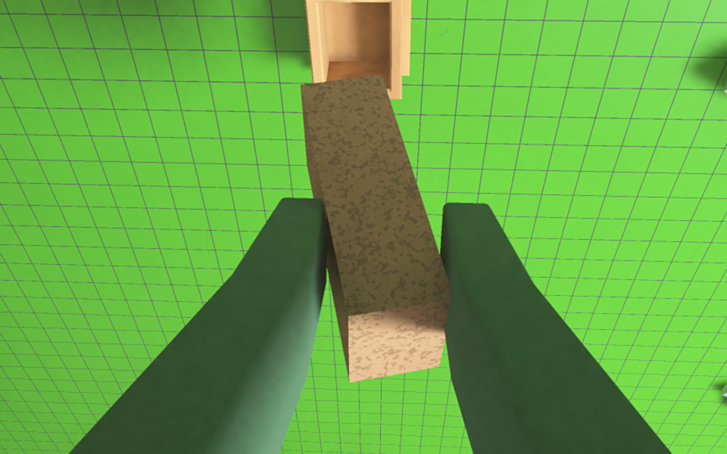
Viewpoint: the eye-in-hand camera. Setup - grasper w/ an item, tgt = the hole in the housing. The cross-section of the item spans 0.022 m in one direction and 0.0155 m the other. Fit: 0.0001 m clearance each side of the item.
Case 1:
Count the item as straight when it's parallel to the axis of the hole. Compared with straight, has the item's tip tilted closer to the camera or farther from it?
Closer to the camera.
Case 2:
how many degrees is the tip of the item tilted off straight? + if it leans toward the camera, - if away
+6°
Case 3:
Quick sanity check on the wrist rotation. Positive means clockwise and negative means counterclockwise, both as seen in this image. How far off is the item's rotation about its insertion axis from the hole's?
2°
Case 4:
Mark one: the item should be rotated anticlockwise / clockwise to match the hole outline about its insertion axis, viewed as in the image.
anticlockwise
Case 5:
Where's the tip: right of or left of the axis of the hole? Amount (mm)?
1.2 mm left
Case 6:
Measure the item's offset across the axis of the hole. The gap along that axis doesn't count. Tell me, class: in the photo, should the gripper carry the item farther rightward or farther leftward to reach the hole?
It should carry it farther rightward.
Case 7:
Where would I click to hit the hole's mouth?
(355, 48)
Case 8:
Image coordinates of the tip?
(342, 122)
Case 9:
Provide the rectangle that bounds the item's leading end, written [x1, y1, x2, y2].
[300, 74, 381, 165]
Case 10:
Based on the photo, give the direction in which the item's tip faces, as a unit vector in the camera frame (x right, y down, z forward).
[-0.19, -0.78, 0.60]
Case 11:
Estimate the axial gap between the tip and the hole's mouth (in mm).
28.8
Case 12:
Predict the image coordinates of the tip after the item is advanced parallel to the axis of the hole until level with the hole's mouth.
(350, 47)
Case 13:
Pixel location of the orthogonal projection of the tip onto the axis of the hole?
(348, 123)
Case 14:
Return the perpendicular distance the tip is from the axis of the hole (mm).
1.2
